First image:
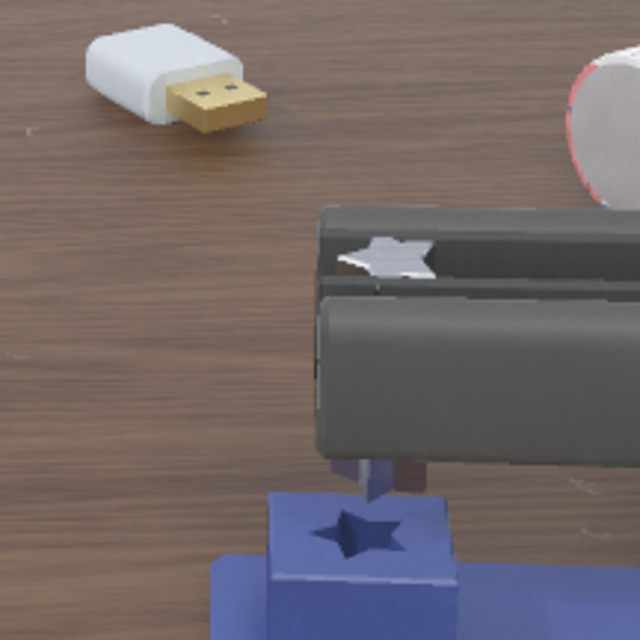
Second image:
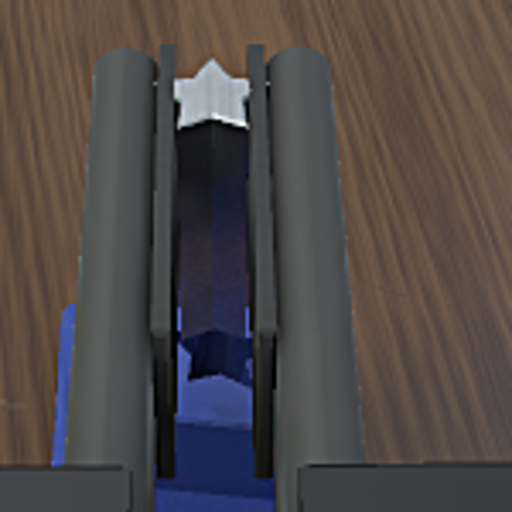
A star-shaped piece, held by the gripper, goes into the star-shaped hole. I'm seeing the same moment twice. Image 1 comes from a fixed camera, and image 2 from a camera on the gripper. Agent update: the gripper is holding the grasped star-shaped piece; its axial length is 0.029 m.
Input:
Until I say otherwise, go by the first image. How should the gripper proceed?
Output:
Tilt the star-shaped piece's tail end 12 degrees away from the viewer, pivoting on its bottom. Move the star-shaped piece 2.0 mm to the left and 2.2 mm away from the viewer. Then guide it straight in.

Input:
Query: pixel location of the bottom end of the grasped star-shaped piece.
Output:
[381, 474]

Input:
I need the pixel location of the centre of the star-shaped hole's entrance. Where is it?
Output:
[360, 534]

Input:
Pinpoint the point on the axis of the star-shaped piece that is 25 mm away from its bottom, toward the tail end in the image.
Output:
[390, 288]

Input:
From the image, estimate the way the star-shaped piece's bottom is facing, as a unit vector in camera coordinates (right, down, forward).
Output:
[0.10, 0.83, 0.55]

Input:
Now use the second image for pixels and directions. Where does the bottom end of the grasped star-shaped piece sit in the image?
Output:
[213, 307]

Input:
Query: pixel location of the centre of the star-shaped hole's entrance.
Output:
[218, 350]

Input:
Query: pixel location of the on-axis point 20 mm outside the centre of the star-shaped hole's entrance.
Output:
[258, 222]

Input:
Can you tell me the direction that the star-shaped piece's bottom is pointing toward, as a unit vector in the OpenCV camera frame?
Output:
[0.01, 0.73, 0.69]

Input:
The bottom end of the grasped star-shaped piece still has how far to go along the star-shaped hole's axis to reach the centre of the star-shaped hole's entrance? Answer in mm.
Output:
8.8 mm

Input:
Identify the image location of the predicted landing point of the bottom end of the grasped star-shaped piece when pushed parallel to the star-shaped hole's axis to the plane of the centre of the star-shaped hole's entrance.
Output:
[197, 361]

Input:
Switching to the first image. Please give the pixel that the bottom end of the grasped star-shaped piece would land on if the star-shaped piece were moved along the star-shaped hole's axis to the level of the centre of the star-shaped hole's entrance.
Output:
[379, 545]

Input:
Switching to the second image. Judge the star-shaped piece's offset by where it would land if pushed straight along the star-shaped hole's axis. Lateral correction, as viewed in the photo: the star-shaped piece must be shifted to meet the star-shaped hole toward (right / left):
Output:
Right

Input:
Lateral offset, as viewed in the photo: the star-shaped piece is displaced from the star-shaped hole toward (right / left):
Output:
Left

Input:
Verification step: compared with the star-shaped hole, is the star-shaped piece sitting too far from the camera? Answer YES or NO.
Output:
NO

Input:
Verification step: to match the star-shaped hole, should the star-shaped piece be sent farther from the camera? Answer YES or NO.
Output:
YES
